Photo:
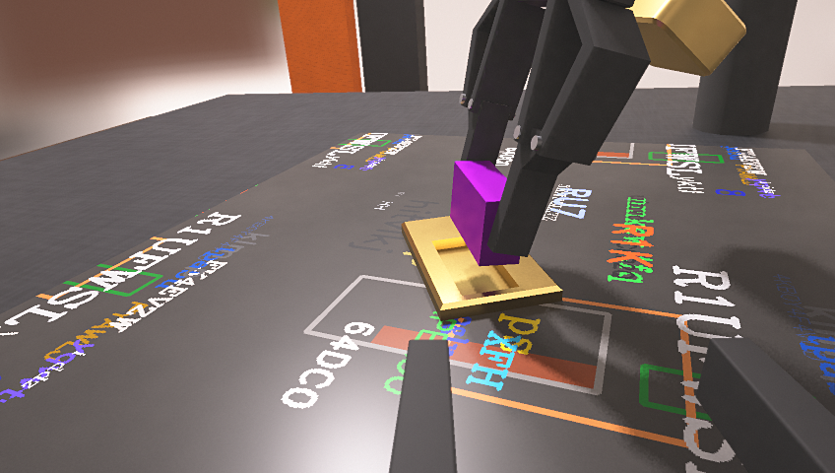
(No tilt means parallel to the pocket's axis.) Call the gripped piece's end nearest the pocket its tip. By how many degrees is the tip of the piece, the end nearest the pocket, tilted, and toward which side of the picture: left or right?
6.2° to the left

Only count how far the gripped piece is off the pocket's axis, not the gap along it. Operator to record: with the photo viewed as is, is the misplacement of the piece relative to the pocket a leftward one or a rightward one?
Rightward

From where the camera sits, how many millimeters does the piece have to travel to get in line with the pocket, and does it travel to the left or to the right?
4.6 mm, to the left

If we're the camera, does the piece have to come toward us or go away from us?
away from us

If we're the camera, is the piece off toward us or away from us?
toward us

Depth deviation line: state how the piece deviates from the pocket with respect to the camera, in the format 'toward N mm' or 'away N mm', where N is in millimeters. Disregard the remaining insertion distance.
toward 4.9 mm
